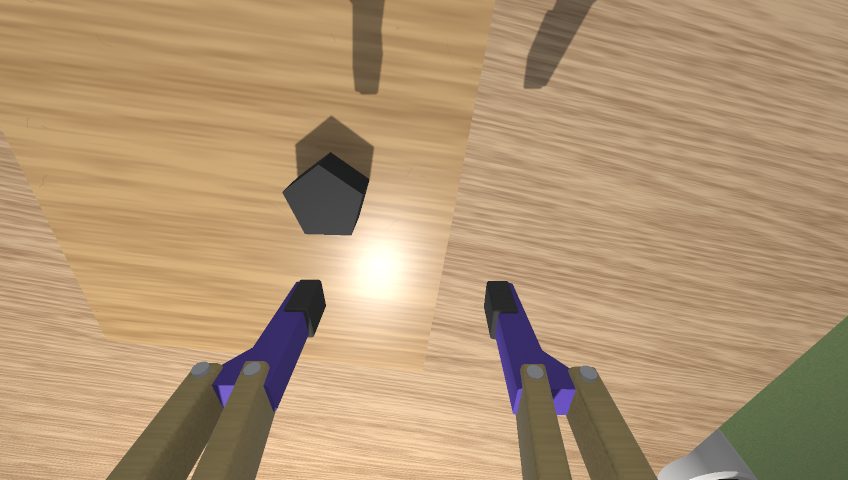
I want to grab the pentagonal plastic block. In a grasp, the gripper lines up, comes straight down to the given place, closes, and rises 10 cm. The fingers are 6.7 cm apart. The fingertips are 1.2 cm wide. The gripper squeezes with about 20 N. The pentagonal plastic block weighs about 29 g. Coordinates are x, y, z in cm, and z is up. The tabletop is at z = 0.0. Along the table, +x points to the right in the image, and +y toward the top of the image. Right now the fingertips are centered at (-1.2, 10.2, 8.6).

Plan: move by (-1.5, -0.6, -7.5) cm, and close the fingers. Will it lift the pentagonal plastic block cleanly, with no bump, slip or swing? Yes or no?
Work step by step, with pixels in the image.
Open fingertips: (334, 223) and (442, 223)
Their height above the table: 1.1 cm
Way in: a finger hits the pentagonal plastic block at (327, 223).
Answer: No

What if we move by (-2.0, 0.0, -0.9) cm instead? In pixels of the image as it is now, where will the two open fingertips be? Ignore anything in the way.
(285, 279) and (436, 281)

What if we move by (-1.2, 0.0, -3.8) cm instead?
(321, 245) and (451, 246)
